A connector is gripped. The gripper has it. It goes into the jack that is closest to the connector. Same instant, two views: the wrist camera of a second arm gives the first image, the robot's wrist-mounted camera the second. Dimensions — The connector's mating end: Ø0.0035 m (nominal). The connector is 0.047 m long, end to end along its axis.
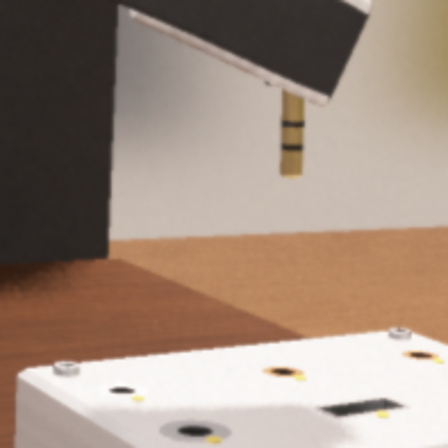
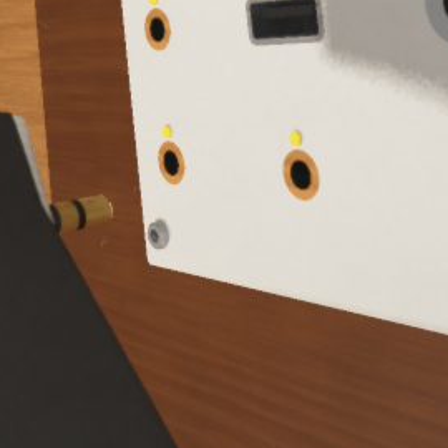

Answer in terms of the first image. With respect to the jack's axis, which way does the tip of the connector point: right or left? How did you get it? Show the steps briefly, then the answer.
Tip at [291, 177]
10 mm back along its center line: [293, 111]
If it were straight, that would be at [295, 111]
The difference has a component of 2.6 px left
At about 6.59 px/mm, that's 2.6 / 6.59 = 0.4 mm
Its tail end leans asin(0.4 / 10) = 2° that way, so its tip points right
So: Right

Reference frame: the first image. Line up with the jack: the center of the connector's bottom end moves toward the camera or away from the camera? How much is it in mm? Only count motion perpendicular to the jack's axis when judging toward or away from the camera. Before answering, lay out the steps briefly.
The first image: tip at [291, 177], jack at [283, 371]
The second image: tip at [106, 208], jack at [300, 175]
Let g be the gap along the axis, d the offset away from the first image's camera, and s the offset to the right in the first image
s ≈ -0.7 mm
In the first image it looks 29.8 mm out along the axis: 0.97 g + 0.26 d = 29.8
In the second image it looks 0.4 mm across the axis (down is positive): 0.71 d - 0.7 s = 0.4
Solving: g = 30.8 mm, d = -0.1 mm
So: Away, 0.1 mm

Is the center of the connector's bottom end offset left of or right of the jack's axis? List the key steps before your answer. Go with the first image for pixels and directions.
Tip at [291, 177], jack at [283, 371]
Gap along the axis ≈ 30.9 mm
Pushed straight in, it lands at [278, 371]
Its miss has a component of 4.5 px left
Scale that way ≈ 6.35 px/mm
Offset = 4.5 / 6.35 = 0.7 mm
So: Left
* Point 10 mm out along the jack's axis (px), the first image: [287, 310]
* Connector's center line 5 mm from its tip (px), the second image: [72, 215]
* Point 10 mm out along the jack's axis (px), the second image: [240, 184]
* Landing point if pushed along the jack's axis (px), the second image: [304, 177]
